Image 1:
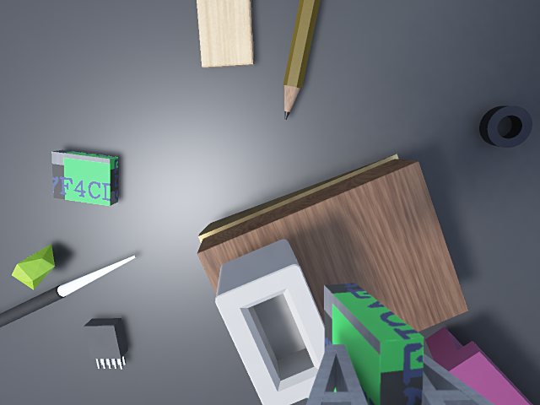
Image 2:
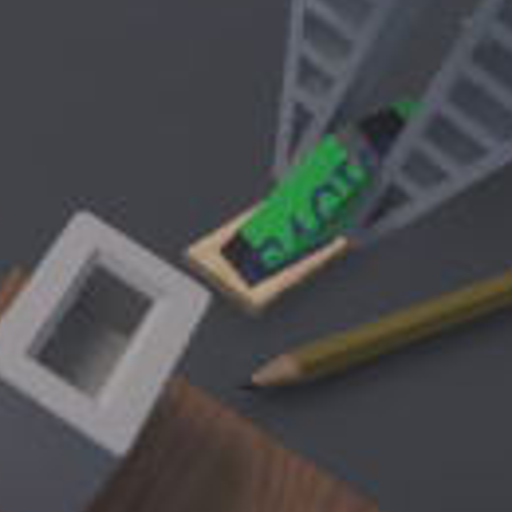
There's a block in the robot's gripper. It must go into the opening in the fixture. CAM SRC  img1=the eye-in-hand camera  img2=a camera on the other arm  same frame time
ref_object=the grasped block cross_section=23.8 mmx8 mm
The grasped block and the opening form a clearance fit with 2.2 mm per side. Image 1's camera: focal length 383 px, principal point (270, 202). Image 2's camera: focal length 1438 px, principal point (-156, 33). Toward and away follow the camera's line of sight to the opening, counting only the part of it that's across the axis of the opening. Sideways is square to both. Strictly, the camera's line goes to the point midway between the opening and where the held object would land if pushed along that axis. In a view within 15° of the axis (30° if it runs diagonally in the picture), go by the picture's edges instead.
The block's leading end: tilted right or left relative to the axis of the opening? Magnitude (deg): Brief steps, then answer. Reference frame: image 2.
Leading end at (275, 247)
30 mm back along its center line: (384, 138)
If it were straight, that would be at (365, 128)
The difference has a component of 21.5 px right
At about 6.91 px/mm, that's 21.5 / 6.91 = 3.1 mm
Its tail end leans asin(3.1 / 30) = 6° that way, so its leading end points left
Answer: 6° left

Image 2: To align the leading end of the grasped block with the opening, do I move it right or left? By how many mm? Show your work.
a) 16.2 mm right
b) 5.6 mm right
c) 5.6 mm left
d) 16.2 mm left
Leading end at (275, 247), opening at (101, 323)
Gap along the axis ≈ 26.7 mm
Pushed straight in, it lands at (207, 338)
Its miss has a component of 95.3 px right
Scale that way ≈ 5.87 px/mm
Offset = 95.3 / 5.87 = 16.2 mm
Answer: d

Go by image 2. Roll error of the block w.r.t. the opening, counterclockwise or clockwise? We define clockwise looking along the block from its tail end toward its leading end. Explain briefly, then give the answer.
Across its leading end, its midline runs from (259, 229) to (291, 266)
Matched to the opening, that would run from (255, 233) to (295, 262)
So it's rolled about 21° clockwise
Answer: clockwise

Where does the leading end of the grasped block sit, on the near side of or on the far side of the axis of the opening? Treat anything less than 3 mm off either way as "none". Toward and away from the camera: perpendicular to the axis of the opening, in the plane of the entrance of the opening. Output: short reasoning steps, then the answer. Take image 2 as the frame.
Image 2: leading end at (275, 247), opening at (101, 323)
Image 1: leading end at (339, 330), opening at (282, 341)
Let g be the gap along the axis, d the offset away from image 2's camera, and s the offset to the right in image 2
s ≈ 16.2 mm
In image 2 it looks 26.8 mm out along the axis: 0.69 g + 0.73 d - 0.03 s = 26.8
In image 1 it looks 0.5 mm out along the axis: 0.49 g - 0.86 d - 0.11 s = 0.5
Solving: g = 26.4 mm, d = 12.4 mm
Answer: far side
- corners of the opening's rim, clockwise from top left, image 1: (247, 310), (283, 295), (315, 370), (280, 384)
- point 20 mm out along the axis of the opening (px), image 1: (290, 378)
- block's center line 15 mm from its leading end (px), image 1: (363, 360)
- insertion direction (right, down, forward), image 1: [-0.07, -0.15, 0.99]
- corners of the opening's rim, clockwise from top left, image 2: (102, 256), (160, 294), (100, 396), (37, 353)
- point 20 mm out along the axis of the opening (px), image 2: (146, 254)
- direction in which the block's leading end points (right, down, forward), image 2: [-0.36, 0.66, 0.67]
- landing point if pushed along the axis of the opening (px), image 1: (318, 290)

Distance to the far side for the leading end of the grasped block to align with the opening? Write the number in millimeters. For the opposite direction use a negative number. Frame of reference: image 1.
12.5

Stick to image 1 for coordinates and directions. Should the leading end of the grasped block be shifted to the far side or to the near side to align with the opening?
far side
